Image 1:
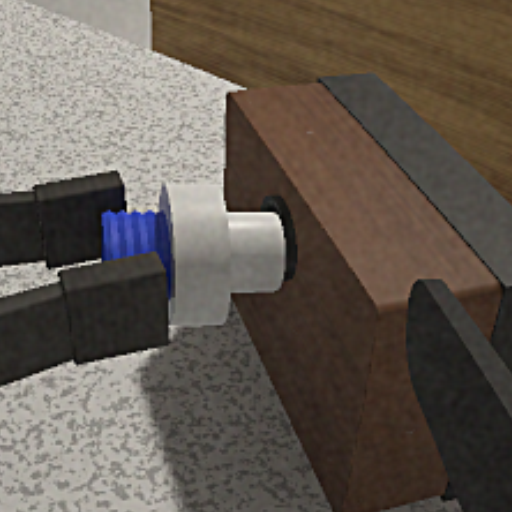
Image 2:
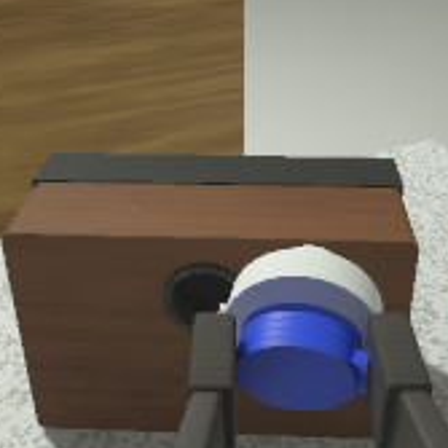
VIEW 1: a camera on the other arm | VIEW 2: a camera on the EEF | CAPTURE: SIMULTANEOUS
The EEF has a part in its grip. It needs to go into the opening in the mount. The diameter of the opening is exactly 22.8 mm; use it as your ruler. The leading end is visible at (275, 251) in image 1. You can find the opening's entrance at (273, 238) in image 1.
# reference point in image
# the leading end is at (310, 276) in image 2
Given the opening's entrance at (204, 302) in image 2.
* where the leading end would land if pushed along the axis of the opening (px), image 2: (308, 254)
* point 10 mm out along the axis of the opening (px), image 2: (201, 322)
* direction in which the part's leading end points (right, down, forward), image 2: [0.17, -0.41, 0.90]
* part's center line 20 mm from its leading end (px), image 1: (202, 253)
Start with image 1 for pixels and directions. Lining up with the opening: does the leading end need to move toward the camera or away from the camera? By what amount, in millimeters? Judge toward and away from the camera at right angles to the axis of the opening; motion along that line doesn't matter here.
38.1 mm away
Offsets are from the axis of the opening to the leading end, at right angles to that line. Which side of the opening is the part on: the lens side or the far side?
the lens side
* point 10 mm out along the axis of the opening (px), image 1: (243, 243)
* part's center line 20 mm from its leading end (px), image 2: (304, 314)
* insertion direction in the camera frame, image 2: [0.05, -0.47, 0.88]
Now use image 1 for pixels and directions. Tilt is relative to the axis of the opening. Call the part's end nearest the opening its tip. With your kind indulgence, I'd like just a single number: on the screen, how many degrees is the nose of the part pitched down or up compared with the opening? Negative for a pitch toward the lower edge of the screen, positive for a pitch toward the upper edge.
-7°
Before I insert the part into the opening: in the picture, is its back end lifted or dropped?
Lifted
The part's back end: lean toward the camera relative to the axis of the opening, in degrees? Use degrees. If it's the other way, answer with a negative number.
-4
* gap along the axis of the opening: 11.6 mm
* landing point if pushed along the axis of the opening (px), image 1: (315, 245)
